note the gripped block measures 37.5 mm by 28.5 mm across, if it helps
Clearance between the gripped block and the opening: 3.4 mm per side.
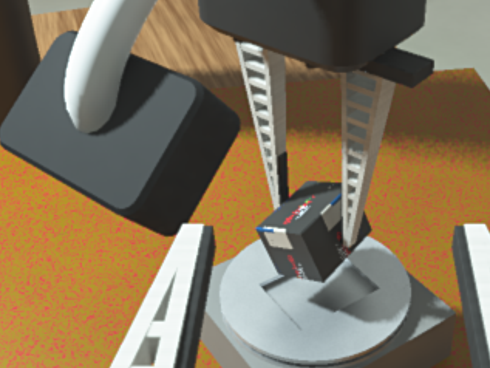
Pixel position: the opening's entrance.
[319, 286]
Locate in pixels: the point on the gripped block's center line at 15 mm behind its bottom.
[313, 226]
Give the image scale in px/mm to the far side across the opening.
1.5
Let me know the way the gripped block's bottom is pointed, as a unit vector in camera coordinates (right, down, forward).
[0.36, 0.84, 0.42]
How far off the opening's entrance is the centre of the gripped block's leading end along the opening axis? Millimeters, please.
17.5 mm
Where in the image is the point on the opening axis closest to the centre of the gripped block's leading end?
[318, 257]
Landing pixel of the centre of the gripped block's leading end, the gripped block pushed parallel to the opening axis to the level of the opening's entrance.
[326, 281]
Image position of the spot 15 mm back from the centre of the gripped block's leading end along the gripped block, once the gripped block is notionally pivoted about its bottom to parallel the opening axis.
[325, 227]
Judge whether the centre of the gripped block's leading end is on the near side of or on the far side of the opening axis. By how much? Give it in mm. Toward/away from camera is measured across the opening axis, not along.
3.1 mm to the far side
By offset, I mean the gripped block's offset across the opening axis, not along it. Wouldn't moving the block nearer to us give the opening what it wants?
Yes
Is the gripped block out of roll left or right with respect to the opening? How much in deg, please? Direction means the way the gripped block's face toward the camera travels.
17° right
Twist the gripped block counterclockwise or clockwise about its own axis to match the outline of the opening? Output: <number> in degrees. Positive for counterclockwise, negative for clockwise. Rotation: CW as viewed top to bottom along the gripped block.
-17
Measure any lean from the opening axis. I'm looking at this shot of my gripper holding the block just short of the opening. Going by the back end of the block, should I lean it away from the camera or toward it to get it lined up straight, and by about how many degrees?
Toward the camera, 9°
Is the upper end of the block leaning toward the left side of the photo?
Yes
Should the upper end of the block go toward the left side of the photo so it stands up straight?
No
